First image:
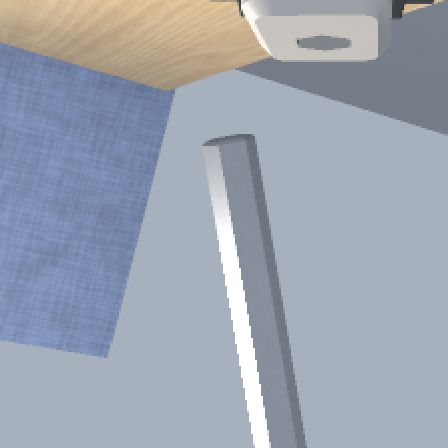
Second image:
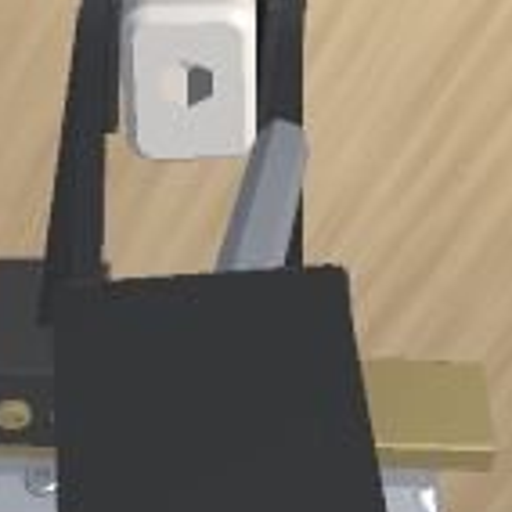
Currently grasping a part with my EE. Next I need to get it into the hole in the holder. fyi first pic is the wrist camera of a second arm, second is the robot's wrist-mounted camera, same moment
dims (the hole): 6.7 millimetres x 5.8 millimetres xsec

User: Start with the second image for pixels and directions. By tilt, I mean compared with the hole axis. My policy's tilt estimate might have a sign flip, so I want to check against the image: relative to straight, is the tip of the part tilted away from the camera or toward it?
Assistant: The tip is tilted away from the camera.
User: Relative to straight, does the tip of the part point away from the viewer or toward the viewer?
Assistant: away
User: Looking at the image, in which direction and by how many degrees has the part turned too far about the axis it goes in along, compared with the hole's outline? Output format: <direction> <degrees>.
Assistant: counterclockwise 13
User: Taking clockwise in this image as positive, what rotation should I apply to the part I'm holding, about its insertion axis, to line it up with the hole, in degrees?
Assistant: +13°
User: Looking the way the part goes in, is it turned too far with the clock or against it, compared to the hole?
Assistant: Against it
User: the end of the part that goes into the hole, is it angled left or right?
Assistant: right
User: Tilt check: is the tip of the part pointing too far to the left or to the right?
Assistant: right
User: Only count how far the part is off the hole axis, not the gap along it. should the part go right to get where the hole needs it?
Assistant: no
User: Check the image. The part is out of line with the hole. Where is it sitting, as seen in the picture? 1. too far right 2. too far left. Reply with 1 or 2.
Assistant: 1
